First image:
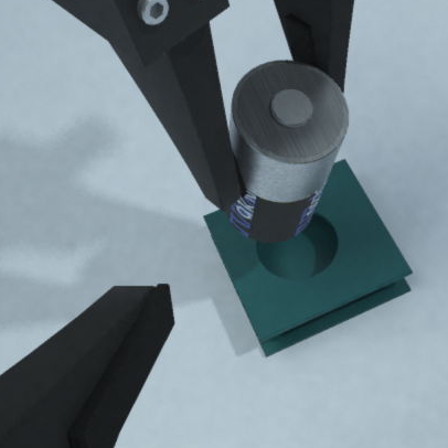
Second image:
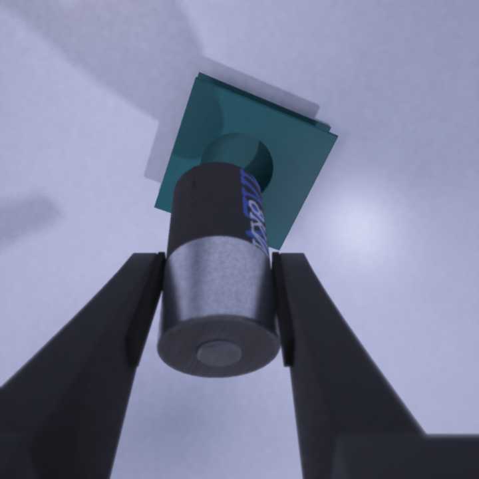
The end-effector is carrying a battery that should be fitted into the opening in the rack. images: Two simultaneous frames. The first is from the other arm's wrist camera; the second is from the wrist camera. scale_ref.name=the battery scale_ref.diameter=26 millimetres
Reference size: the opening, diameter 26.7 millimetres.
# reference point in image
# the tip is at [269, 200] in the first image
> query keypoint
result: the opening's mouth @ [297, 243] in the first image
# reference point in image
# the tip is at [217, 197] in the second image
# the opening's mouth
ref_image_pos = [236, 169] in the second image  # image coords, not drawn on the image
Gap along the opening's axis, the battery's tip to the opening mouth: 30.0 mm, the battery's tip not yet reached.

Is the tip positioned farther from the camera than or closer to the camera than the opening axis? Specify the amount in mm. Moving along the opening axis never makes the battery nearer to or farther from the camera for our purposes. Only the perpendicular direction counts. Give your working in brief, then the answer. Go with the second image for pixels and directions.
The second image: tip at [217, 197], opening at [236, 169]
The first image: tip at [269, 200], opening at [297, 243]
Let g be the gap along the axis, d the offset away from the second image's camera, and s the offset to the right in the second image
s ≈ -5.7 mm
In the second image it looks 8.4 mm out along the axis: 0.33 g + 0.94 d + 0.06 s = 8.4
In the first image it looks 13.5 mm out along the axis: 0.51 g - 0.73 d + 0.45 s = 13.5
Solving: g = 29.8 mm, d = -1.2 mm
Answer: Closer, 1.2 mm
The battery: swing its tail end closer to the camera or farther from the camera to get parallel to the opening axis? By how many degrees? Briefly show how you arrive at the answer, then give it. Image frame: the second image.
If it were straight, the battery would be seen about 23° from end-on
It's seen about 40° from end-on
Its tail end leans 40 - 23 = 17° farther from the camera, so its tip points closer to the camera
Answer: Closer, 17°
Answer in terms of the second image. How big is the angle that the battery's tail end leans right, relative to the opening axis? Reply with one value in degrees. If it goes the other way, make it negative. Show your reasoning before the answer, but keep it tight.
Tip at [217, 197]
50 mm back along its center line: [219, 350]
If it were straight, that would be at [205, 303]
The difference has a component of 15.7 px right
At about 5.05 px/mm, that's 15.7 / 5.05 = 3.1 mm
Its tail end leans asin(3.1 / 50) = 4° that way, so its tip points left
Answer: 4
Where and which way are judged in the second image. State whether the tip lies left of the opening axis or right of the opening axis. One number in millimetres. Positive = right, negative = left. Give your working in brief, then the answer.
Tip at [217, 197], opening at [236, 169]
Gap along the axis ≈ 30.0 mm
Pushed straight in, it lands at [221, 165]
Its miss has a component of 15.8 px left
Scale that way ≈ 2.76 px/mm
Offset = 15.8 / 2.76 = 5.7 mm
Answer: -5.7
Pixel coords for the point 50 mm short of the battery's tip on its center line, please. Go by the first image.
[291, 109]
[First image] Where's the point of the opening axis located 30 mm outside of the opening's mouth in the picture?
[287, 191]
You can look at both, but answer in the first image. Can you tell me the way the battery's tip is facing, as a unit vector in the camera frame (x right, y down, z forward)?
[-0.24, 0.32, 0.92]
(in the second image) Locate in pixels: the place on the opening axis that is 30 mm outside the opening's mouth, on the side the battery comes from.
[236, 202]
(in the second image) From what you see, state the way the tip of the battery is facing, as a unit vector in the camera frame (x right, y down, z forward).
[-0.05, -0.71, 0.70]
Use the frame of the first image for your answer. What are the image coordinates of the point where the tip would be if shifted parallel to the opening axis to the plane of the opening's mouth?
[281, 251]
